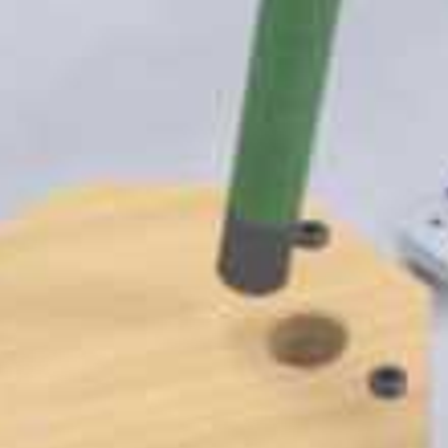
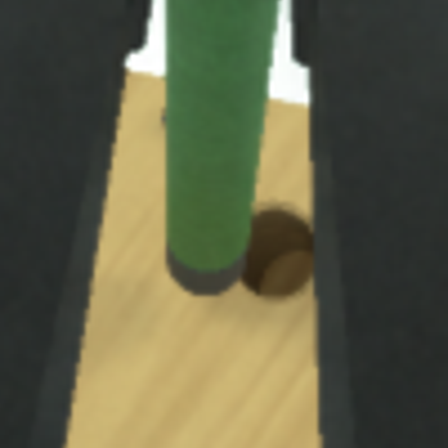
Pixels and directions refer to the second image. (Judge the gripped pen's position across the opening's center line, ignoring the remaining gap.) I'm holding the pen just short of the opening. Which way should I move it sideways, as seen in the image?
Right.
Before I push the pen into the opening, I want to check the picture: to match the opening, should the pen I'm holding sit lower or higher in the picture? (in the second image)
higher
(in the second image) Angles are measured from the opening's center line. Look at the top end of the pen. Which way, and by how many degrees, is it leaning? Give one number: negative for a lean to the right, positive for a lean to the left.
-9°
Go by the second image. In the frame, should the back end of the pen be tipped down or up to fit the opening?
down
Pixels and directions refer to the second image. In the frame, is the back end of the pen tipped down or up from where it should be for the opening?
up
